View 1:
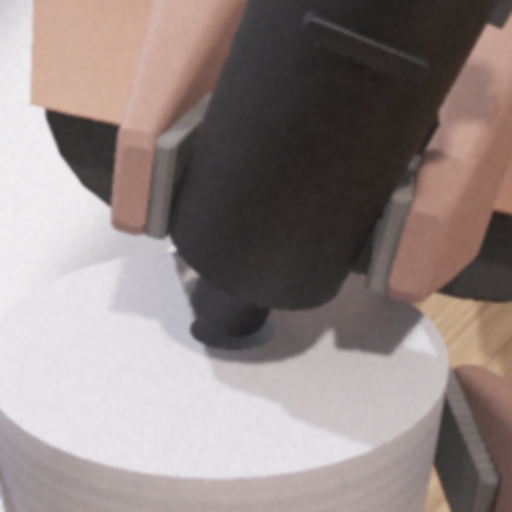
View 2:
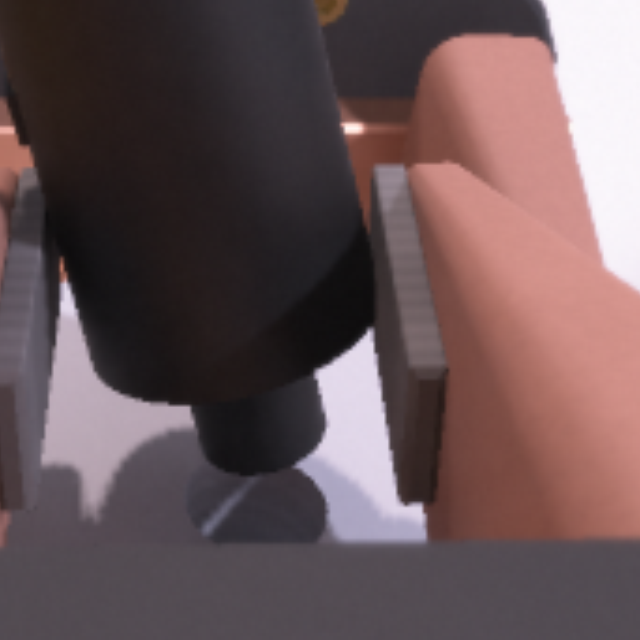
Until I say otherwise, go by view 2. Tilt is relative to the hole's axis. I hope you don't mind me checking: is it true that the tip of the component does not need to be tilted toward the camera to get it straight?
Yes
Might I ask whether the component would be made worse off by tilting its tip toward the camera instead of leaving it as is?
Yes
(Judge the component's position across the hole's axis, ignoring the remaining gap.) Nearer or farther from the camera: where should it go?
nearer
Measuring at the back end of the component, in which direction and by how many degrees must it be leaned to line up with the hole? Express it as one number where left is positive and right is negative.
-23°
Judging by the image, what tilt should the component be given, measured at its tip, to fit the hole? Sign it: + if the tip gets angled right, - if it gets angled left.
-23°
